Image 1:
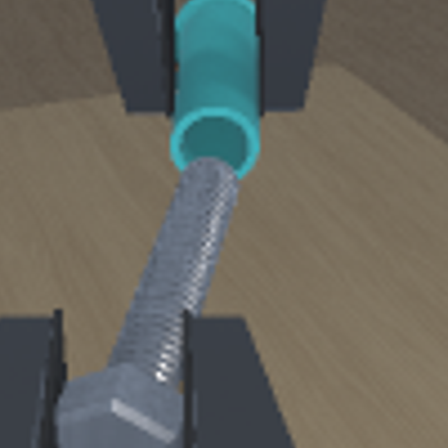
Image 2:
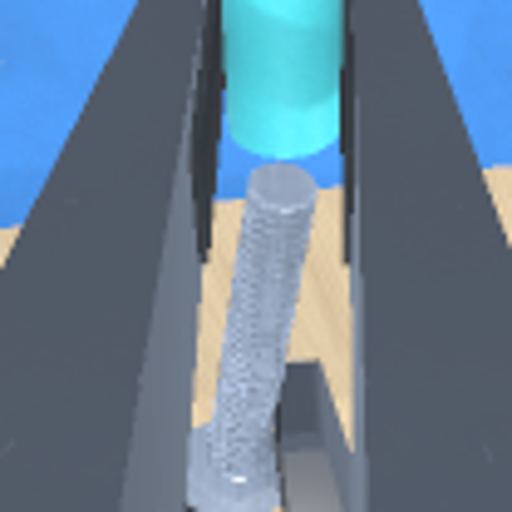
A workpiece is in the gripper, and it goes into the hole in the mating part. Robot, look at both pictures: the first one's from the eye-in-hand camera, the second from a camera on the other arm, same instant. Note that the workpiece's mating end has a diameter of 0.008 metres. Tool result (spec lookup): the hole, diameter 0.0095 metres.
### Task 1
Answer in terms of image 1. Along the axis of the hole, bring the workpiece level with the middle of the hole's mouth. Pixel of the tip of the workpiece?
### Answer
[212, 149]
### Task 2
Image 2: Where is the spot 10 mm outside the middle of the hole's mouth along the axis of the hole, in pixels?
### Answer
[286, 194]
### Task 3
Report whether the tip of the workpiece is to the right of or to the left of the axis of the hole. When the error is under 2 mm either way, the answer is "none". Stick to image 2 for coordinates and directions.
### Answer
none
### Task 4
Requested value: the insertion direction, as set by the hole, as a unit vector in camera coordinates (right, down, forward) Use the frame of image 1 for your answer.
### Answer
[0.05, -0.67, 0.74]
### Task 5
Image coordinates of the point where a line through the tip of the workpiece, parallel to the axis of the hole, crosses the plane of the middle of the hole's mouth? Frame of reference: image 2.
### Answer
[281, 120]
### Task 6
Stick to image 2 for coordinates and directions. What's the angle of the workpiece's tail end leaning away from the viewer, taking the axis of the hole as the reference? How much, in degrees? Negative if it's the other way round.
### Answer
0
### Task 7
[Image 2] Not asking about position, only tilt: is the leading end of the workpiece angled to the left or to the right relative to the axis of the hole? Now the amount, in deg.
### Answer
Right, 9°
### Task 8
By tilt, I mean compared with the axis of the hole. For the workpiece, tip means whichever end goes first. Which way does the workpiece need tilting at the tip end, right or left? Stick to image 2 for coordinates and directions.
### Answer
Left
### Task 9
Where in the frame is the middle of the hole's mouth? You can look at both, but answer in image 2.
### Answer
[285, 121]
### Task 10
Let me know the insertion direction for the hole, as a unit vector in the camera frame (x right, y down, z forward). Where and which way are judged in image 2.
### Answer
[-0.01, -0.81, -0.59]
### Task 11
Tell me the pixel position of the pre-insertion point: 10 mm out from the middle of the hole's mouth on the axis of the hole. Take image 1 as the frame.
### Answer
[212, 186]
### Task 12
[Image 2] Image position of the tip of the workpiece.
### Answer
[283, 183]
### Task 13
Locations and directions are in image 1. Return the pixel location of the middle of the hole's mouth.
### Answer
[214, 147]
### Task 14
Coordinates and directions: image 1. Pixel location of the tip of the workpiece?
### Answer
[210, 182]
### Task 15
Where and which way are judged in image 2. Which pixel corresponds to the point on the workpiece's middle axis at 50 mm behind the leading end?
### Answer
[232, 475]
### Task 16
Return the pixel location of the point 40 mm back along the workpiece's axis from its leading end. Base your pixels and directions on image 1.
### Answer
[141, 379]
